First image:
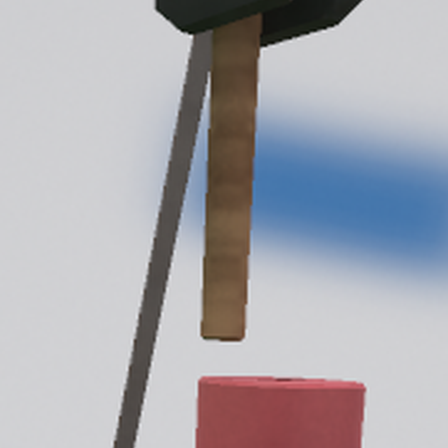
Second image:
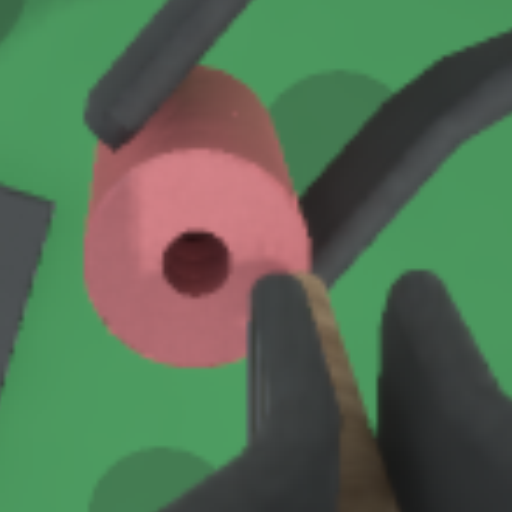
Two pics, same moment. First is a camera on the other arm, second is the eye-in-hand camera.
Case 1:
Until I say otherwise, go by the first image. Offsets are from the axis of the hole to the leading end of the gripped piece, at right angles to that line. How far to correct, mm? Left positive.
-6 mm

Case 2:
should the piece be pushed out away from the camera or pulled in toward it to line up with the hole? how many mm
pushed out away from the camera, 4 mm

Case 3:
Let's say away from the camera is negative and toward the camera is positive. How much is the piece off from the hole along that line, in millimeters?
+4 mm

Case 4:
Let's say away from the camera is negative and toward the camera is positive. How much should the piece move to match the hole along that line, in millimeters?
-4 mm
